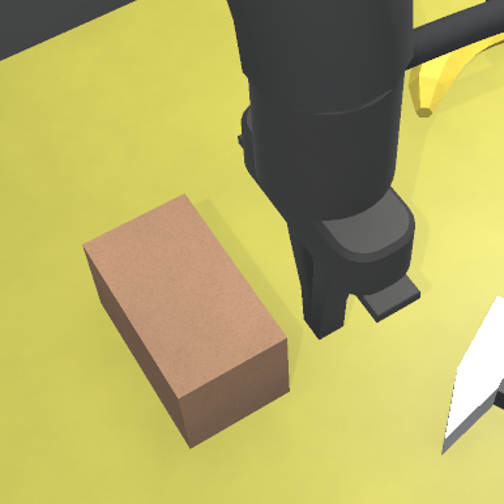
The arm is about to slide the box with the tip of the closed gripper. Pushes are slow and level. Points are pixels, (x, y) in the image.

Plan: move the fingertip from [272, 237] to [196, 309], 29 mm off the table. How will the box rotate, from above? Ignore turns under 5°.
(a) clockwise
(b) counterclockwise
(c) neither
c
